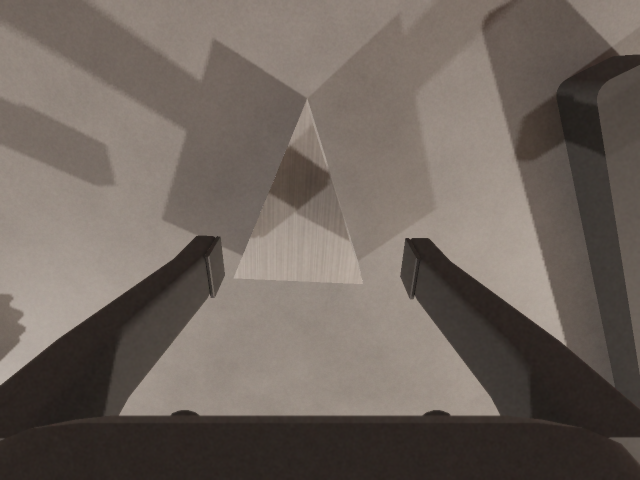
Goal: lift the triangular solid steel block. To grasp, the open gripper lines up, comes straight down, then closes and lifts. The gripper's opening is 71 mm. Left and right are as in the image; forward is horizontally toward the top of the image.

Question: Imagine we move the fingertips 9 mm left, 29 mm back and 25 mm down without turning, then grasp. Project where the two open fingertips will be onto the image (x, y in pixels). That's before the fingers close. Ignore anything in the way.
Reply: (223, 285) and (366, 286)

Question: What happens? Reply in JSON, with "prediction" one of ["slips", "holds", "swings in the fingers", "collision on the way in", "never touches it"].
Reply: {"prediction": "never touches it"}
